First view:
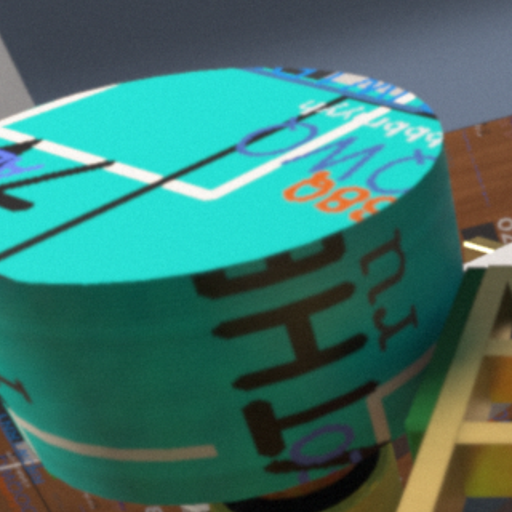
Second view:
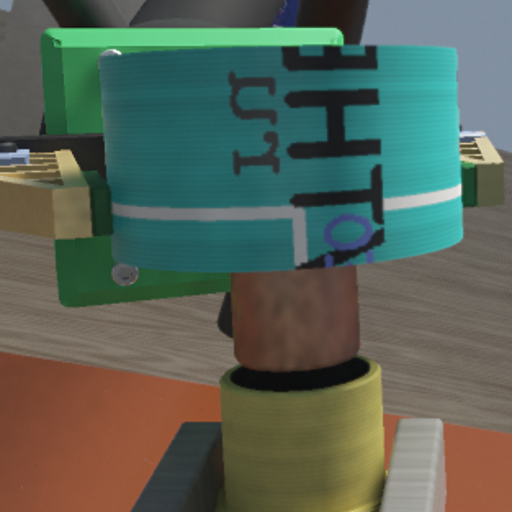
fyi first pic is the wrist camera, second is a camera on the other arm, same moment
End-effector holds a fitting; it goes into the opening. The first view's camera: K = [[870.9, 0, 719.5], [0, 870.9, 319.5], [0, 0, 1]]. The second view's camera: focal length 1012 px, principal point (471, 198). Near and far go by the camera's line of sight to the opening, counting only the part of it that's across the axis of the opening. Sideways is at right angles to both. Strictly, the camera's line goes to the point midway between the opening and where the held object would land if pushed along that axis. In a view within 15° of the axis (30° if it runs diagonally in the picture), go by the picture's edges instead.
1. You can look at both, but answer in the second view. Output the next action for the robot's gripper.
It's lined up and straight, so push it straight in.

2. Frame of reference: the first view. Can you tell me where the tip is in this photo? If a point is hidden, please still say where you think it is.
(299, 450)

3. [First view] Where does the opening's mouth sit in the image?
(300, 463)

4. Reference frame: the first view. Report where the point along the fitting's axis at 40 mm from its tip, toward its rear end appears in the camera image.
(199, 155)

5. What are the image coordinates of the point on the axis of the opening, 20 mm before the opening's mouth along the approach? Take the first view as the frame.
(257, 336)

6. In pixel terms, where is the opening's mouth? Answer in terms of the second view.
(300, 371)

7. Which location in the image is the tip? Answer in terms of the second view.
(298, 355)

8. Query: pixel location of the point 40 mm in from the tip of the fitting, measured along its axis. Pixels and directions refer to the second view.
(283, 57)

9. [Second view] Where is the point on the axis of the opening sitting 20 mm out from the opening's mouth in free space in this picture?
(294, 225)

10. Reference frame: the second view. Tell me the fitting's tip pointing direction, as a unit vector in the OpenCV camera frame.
[0.03, 0.99, 0.10]

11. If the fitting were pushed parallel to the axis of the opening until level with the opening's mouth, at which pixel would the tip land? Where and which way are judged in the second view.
(299, 371)

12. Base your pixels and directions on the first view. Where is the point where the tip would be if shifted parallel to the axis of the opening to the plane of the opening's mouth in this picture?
(303, 463)
